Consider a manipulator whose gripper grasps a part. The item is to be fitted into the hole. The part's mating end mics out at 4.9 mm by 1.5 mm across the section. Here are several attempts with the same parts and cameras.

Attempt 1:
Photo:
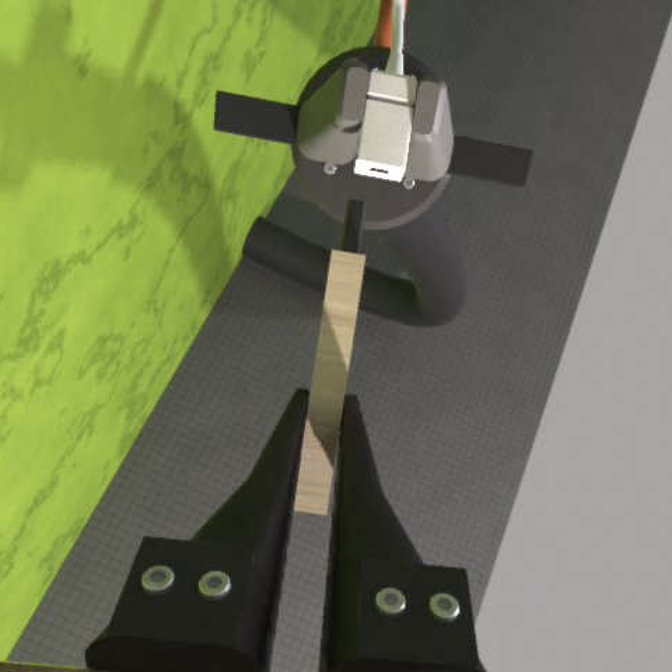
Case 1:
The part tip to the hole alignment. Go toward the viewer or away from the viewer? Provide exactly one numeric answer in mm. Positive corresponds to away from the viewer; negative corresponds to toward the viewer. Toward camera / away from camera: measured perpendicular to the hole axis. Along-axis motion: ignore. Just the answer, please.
+2.8

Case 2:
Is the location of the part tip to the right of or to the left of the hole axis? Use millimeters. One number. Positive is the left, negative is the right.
+4.5
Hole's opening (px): [379, 170]
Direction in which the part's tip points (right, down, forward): [0.15, -0.99, 0.00]

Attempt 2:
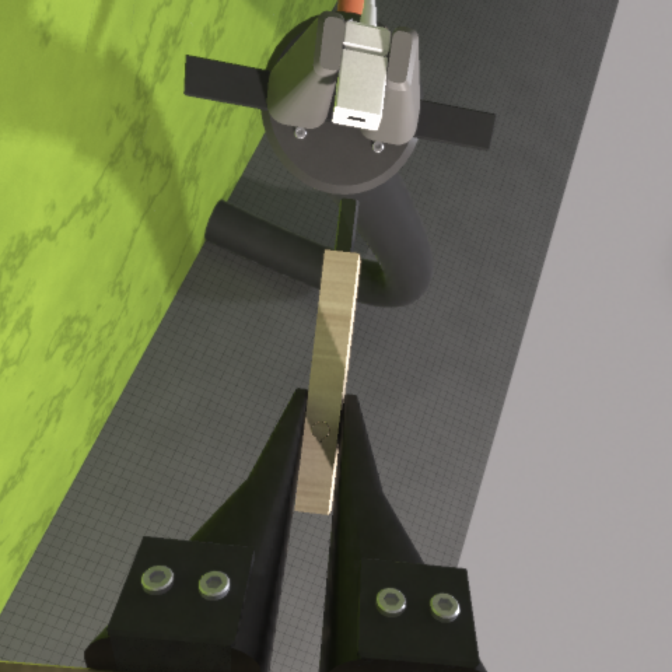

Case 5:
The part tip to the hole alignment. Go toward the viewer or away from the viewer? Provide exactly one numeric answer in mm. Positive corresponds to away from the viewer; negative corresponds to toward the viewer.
+10.7

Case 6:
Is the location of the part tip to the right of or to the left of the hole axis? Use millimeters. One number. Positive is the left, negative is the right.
-0.6
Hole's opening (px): [356, 119]
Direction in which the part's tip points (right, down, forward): [0.12, -0.99, 0.00]

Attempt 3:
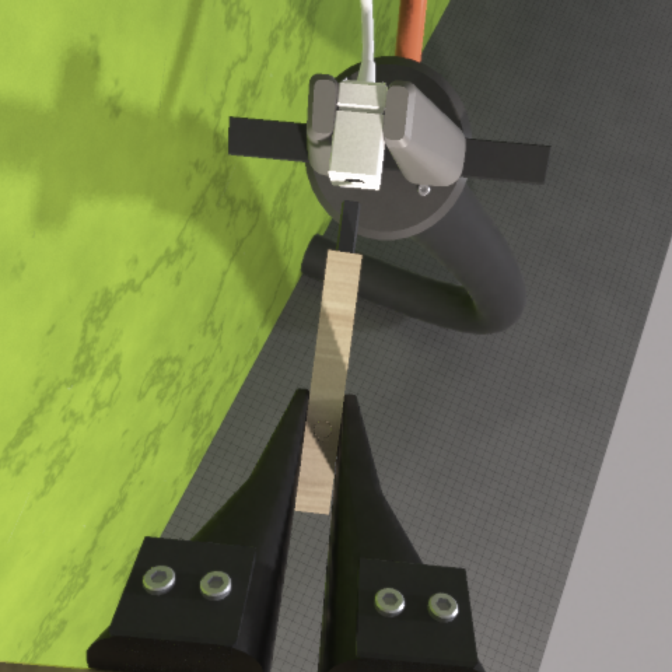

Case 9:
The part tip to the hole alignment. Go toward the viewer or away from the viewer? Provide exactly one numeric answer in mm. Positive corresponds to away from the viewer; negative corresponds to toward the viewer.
-0.2

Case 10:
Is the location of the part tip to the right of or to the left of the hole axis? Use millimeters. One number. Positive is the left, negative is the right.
+0.1
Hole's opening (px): [354, 180]
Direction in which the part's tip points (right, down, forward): [0.13, -0.99, 0.03]

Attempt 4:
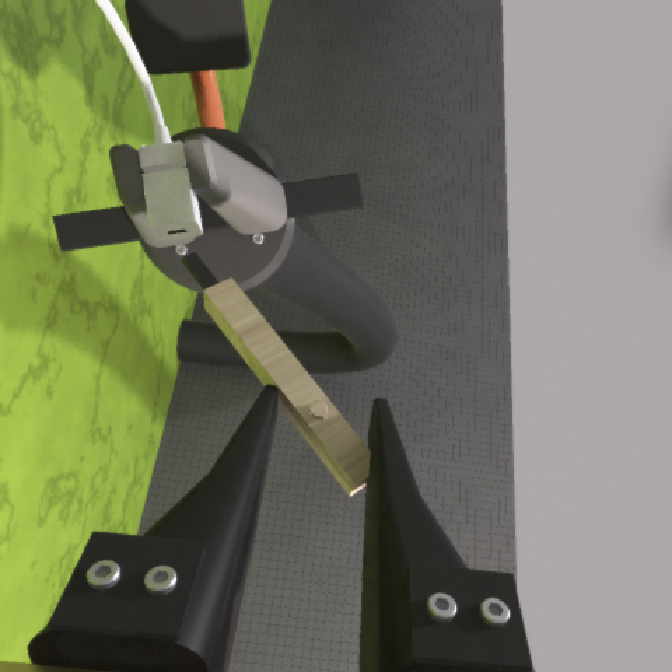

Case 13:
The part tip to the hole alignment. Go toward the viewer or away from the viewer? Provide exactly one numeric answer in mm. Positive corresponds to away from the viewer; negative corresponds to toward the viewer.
-0.9

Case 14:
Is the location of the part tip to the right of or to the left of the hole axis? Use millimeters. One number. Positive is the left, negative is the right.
-2.1
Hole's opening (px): [177, 231]
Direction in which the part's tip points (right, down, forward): [-0.61, -0.76, 0.24]

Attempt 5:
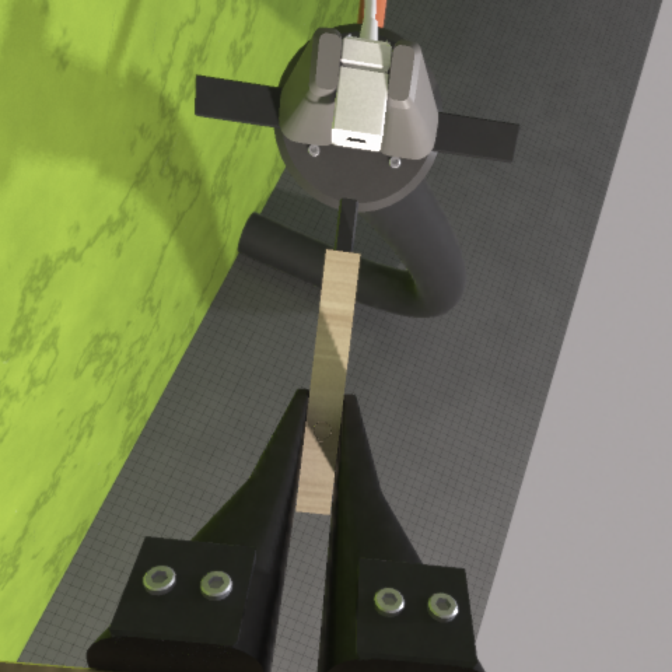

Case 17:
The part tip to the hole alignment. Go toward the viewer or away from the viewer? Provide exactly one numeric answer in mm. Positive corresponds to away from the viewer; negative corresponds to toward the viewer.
0.0

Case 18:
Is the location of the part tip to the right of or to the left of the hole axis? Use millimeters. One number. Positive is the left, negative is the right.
0.0
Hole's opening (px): [356, 140]
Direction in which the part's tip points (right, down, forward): [0.12, -0.99, 0.00]

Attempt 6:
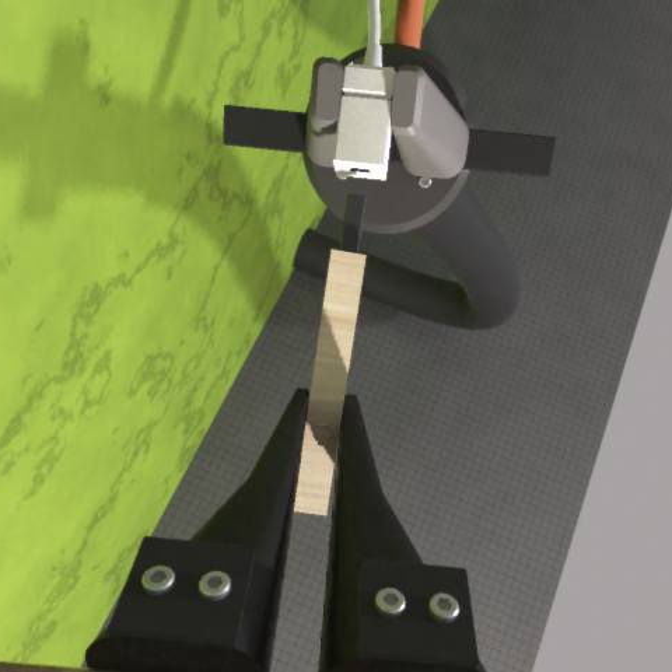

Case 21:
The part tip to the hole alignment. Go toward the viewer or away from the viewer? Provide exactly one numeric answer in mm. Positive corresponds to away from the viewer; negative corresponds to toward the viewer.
0.0

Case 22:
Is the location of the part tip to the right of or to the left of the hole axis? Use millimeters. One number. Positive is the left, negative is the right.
0.0
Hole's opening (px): [360, 170]
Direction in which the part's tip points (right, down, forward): [0.15, -0.98, -0.11]

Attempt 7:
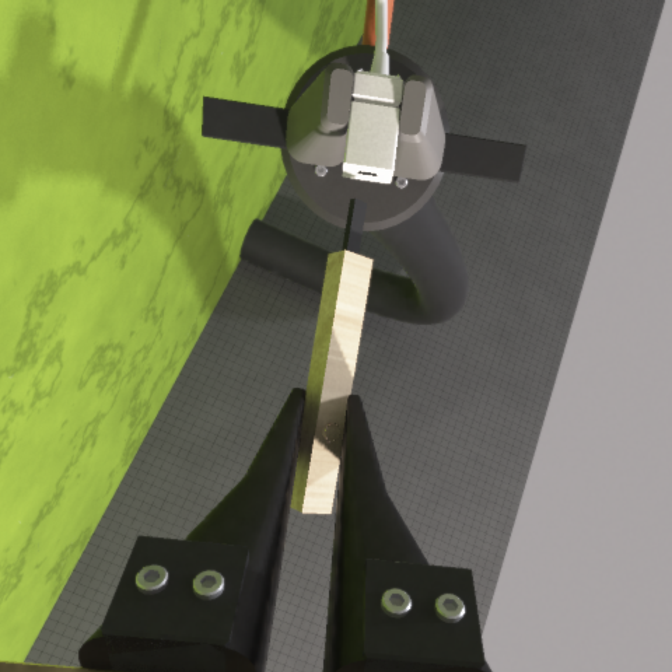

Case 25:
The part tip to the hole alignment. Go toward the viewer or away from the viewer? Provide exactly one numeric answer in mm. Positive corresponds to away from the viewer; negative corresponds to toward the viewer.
+0.1

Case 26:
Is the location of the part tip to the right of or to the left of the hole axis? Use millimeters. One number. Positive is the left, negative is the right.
+1.1
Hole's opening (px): [367, 173]
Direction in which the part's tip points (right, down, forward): [0.16, -0.99, 0.00]

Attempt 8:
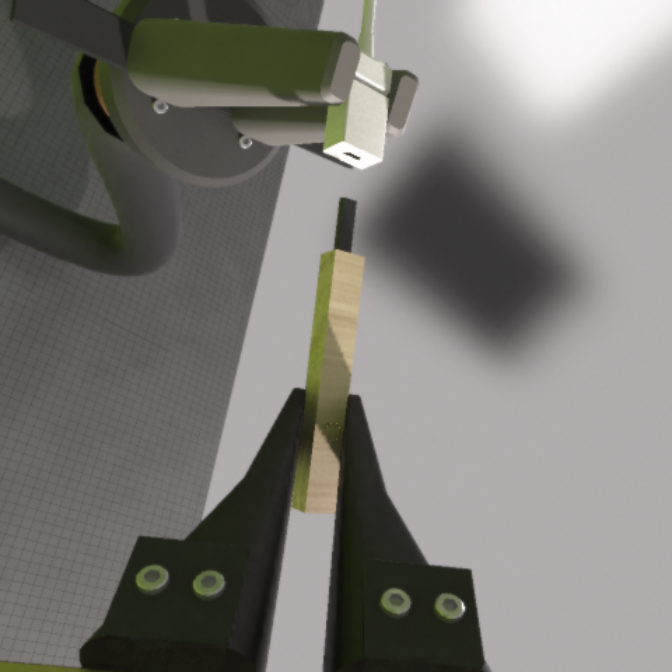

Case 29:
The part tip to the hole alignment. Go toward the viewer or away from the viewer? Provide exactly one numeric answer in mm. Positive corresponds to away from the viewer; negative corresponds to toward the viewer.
-2.4

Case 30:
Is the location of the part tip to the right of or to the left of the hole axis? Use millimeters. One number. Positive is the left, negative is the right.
-0.5
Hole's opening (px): [352, 155]
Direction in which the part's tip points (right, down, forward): [0.12, -0.99, 0.00]
